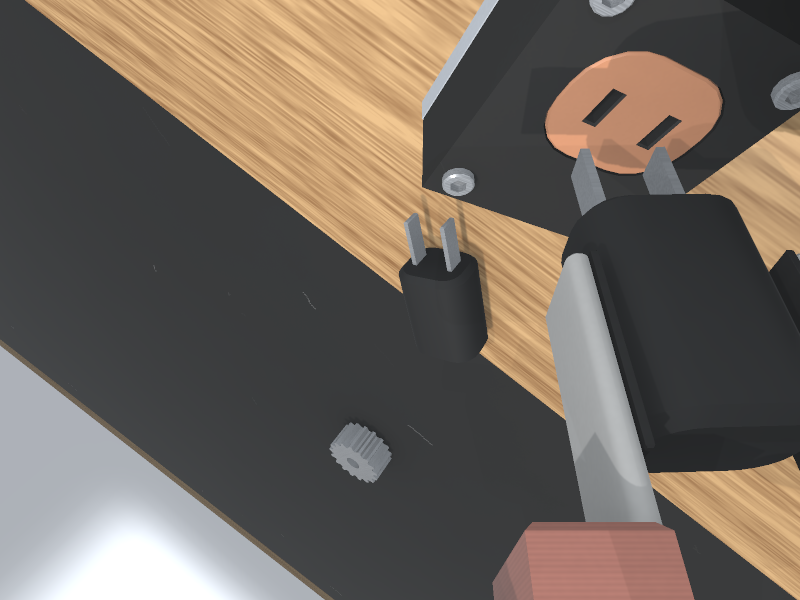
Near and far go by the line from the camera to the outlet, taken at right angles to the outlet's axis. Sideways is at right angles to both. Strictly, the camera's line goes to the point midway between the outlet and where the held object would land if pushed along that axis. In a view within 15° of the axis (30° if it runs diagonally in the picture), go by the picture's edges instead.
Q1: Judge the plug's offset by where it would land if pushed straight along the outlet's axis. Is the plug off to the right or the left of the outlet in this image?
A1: The left
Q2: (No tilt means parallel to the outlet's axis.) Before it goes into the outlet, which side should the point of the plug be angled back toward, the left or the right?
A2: It should be angled back toward the right.
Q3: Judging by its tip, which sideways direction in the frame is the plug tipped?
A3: Left
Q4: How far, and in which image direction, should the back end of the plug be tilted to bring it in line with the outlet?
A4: 5° to the left
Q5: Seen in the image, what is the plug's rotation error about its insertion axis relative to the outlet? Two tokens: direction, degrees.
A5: anticlockwise 25
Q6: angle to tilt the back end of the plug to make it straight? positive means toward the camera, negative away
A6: -2°
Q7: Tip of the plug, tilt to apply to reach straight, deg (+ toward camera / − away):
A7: 2°
